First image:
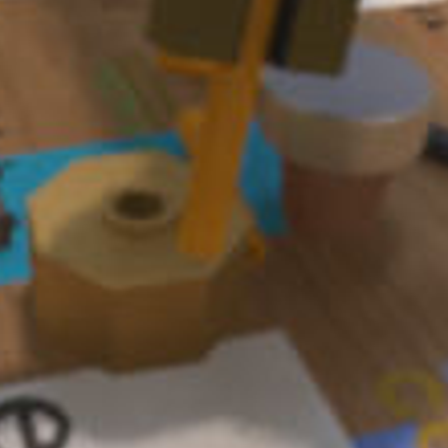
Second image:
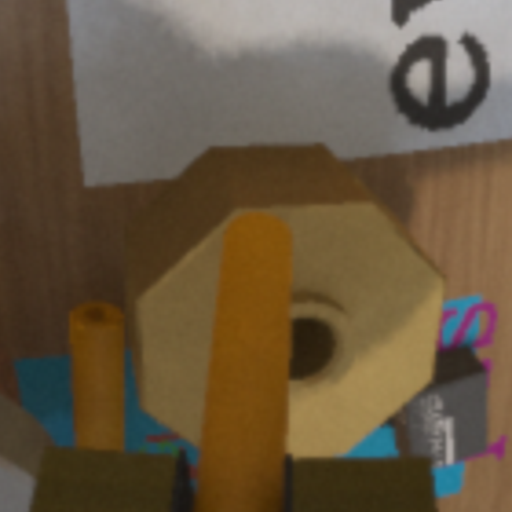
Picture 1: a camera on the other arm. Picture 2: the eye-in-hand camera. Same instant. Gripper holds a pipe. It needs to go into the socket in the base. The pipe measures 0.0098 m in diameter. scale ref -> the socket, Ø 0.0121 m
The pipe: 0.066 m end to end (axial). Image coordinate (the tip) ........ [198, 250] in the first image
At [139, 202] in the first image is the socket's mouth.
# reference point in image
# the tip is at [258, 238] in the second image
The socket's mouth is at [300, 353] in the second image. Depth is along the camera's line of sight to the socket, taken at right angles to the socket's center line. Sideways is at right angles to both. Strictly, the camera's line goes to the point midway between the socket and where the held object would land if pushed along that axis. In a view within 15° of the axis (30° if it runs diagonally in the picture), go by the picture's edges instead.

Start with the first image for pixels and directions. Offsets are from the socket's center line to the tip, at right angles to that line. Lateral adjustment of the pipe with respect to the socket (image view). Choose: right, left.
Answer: Left
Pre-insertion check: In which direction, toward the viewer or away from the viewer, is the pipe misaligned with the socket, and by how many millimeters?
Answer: Toward the viewer, 19.2 mm
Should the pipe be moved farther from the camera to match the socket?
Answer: Yes
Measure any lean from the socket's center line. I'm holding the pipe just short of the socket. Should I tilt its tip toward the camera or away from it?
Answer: Away from the camera.
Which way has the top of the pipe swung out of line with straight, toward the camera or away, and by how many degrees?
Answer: Away from the camera, 19°
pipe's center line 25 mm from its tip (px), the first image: [222, 140]
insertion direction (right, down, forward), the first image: [-0.01, 0.85, 0.52]
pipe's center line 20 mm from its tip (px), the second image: [250, 343]
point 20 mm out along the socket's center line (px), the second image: [337, 431]
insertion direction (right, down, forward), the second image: [-0.26, -0.23, 0.94]
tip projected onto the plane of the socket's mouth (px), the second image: [255, 232]
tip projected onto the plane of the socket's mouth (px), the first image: [198, 256]
